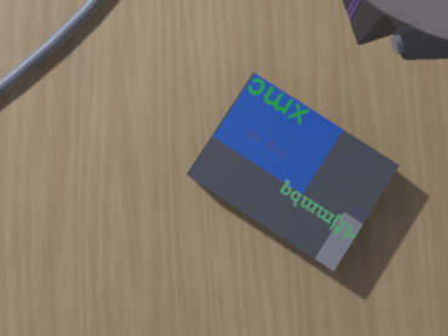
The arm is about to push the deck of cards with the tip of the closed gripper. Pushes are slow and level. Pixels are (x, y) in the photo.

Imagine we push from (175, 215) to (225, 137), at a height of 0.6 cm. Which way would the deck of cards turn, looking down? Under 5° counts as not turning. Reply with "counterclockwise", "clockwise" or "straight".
clockwise

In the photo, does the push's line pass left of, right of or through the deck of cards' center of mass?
Left of it

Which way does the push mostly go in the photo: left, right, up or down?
up
